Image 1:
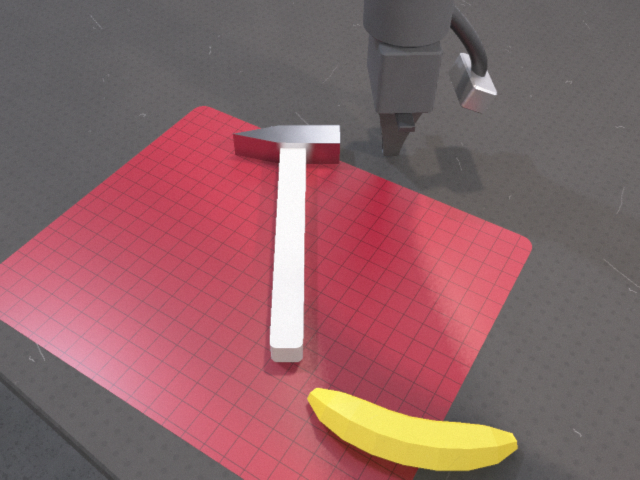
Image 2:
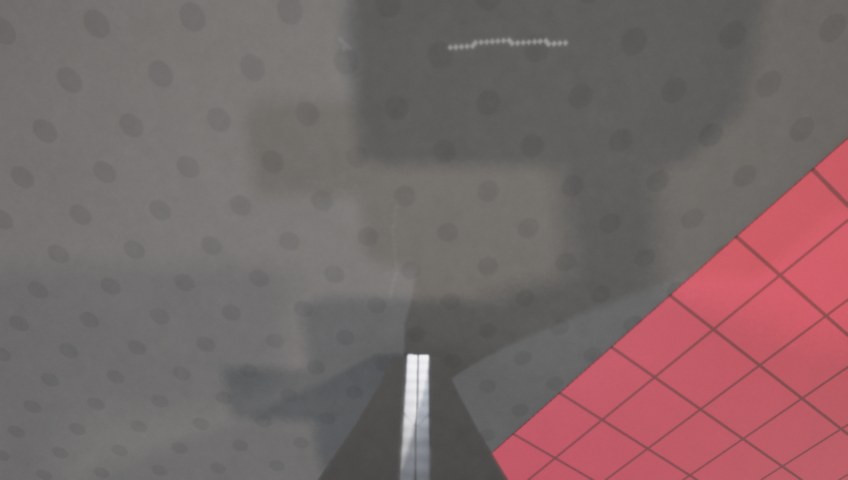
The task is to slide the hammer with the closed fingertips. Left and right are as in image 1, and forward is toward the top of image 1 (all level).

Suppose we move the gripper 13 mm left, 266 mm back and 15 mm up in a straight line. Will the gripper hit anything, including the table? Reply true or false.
false
